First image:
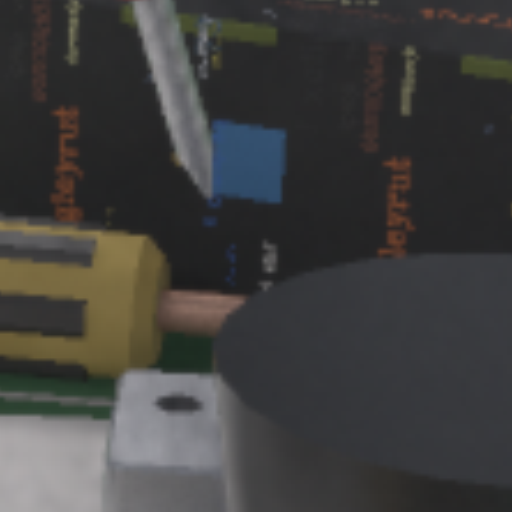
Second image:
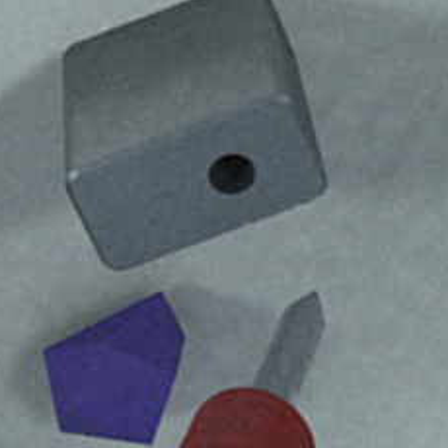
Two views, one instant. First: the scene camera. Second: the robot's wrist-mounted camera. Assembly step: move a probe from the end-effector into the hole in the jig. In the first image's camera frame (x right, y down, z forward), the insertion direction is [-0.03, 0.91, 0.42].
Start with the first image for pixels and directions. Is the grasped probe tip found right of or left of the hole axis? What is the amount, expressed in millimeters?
right, 2.5 mm

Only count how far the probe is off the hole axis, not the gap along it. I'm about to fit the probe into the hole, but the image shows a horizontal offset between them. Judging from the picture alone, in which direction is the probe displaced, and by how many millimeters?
Right, 2.5 mm.

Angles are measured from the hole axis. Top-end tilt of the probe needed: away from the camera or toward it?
The top end needs tilting 13° away from the camera.

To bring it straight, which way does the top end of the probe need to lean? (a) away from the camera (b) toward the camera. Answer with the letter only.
a

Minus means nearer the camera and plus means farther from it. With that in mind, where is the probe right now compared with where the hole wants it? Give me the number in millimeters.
+6.8 mm
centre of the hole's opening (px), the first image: (178, 404)
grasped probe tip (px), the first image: (208, 196)
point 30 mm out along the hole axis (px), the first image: (189, 190)
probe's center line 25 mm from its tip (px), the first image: (161, 35)
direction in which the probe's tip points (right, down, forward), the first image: [0.27, 0.77, 0.58]
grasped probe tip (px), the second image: (315, 293)
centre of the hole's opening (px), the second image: (232, 174)
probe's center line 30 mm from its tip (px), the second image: (263, 419)
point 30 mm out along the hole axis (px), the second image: (256, 315)
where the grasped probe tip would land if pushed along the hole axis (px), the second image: (287, 169)
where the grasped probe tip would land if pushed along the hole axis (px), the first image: (198, 385)
